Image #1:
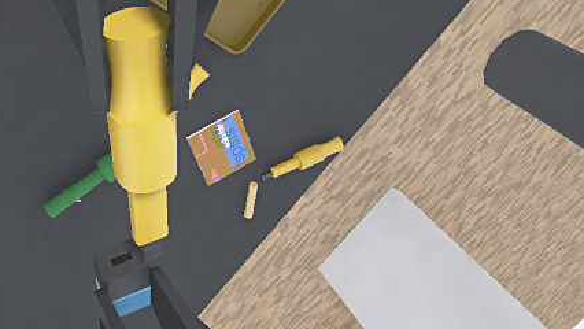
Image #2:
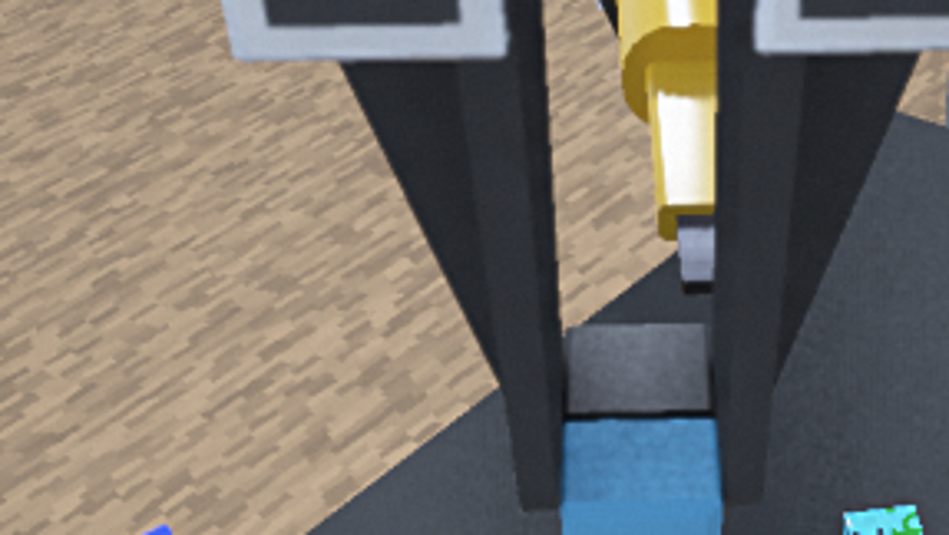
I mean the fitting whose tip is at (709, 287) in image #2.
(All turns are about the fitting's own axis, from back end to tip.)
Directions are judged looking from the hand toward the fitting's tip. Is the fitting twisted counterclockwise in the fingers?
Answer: Yes
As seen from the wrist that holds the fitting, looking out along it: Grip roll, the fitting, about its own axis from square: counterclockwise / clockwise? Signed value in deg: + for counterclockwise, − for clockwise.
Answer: 22
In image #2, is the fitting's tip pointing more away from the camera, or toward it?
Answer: Toward
